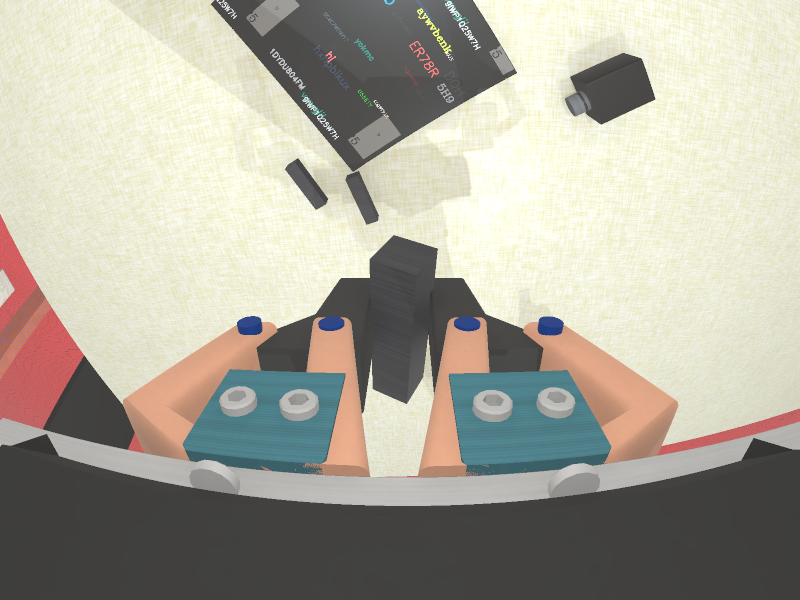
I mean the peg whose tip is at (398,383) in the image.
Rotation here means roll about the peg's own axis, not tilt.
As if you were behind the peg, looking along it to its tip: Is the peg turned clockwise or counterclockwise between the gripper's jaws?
clockwise
